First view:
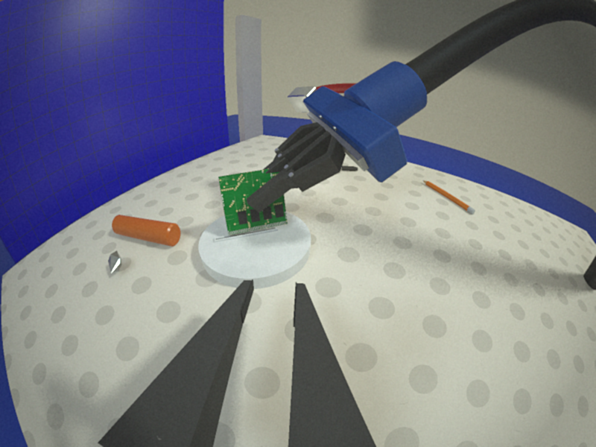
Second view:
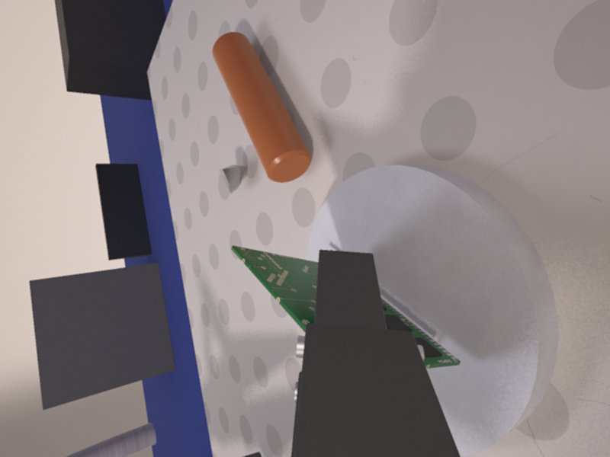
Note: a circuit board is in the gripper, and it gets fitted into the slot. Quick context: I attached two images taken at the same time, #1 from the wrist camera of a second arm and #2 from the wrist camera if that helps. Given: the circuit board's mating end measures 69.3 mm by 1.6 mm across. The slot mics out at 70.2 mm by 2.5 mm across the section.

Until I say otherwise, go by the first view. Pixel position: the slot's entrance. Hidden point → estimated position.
(245,233)

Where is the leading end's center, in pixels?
(258,229)

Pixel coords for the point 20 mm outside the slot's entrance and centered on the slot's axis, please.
(243,218)

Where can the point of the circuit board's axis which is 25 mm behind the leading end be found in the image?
(255,208)

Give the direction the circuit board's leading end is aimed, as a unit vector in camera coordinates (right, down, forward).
[0.10, 0.95, 0.30]

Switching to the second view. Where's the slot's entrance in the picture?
(374,287)

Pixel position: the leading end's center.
(392,308)

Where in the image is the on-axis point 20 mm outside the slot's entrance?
(342,295)

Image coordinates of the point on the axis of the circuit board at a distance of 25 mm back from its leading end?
(356,305)

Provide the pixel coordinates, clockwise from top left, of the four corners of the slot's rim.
(330,249), (434,332), (432,337), (329,253)

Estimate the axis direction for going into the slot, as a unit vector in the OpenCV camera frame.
[0.81, -0.09, 0.58]

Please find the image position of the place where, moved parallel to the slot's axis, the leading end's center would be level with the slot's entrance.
(397,307)

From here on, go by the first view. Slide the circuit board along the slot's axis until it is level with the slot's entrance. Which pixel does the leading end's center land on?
(258,231)

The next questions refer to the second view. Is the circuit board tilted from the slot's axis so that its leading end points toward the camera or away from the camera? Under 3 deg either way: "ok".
Away

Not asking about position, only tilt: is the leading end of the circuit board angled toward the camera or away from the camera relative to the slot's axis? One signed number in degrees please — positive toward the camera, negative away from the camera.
-13

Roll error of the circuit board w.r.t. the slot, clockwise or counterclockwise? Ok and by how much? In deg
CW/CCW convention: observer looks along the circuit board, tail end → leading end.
1 deg counterclockwise

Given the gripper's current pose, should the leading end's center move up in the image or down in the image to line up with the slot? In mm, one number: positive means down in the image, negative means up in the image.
-11.2

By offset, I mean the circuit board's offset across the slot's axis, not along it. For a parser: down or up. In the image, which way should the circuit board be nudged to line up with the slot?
up

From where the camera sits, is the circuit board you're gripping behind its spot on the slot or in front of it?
In front

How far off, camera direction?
9.7 mm too close to the camera.

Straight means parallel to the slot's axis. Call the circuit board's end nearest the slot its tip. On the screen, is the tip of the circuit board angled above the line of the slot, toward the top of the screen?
No

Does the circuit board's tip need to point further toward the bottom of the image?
No
